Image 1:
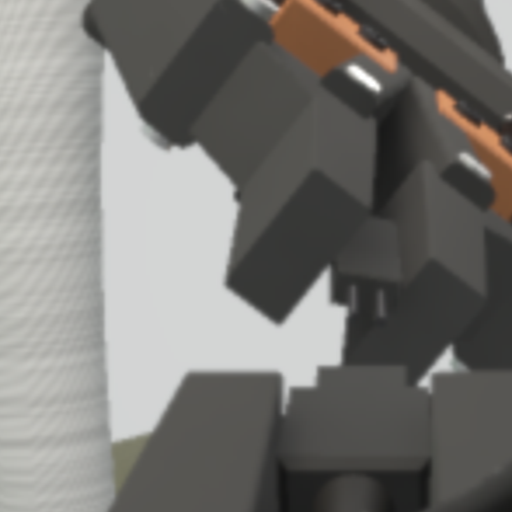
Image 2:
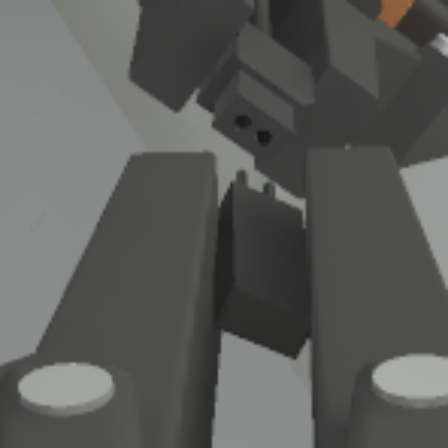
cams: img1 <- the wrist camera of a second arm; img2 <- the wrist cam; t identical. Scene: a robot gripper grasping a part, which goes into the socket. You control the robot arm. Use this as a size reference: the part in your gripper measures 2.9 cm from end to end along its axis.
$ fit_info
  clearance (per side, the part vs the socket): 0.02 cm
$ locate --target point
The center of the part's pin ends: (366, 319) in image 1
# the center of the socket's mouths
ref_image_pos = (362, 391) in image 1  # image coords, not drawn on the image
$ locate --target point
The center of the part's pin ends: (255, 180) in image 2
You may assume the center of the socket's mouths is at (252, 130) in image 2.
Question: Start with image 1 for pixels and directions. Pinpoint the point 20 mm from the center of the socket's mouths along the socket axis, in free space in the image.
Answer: (367, 319)

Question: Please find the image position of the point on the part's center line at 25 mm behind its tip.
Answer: (363, 242)

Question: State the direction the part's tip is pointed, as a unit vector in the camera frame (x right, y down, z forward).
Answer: [0.03, 0.26, -0.96]

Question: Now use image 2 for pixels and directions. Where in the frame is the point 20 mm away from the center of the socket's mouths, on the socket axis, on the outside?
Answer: (248, 202)

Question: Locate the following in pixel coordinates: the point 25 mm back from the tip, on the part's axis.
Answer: (264, 298)

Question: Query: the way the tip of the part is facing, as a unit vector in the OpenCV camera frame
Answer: [-0.05, -0.22, 0.97]

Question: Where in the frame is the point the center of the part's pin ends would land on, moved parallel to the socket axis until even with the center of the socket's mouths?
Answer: (258, 122)

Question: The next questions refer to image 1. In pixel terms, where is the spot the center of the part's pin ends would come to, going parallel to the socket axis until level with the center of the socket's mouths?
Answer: (362, 380)

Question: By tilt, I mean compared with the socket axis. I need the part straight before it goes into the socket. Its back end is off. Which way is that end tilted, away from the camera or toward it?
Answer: Toward the camera.

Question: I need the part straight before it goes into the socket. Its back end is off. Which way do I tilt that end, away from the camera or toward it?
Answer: Away from the camera.

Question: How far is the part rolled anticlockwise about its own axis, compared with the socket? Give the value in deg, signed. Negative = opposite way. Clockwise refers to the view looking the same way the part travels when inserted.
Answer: 11

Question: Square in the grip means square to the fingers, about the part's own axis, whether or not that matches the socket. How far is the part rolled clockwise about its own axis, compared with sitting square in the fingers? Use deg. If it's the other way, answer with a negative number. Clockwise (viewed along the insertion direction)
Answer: 27

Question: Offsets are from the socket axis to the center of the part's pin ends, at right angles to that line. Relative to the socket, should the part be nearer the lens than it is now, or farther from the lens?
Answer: Farther

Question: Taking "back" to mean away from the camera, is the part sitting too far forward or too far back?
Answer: too far forward

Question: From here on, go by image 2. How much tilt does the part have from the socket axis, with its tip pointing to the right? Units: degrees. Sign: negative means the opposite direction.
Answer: -2

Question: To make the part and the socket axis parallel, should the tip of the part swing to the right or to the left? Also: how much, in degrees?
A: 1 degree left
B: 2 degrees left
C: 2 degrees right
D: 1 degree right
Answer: C
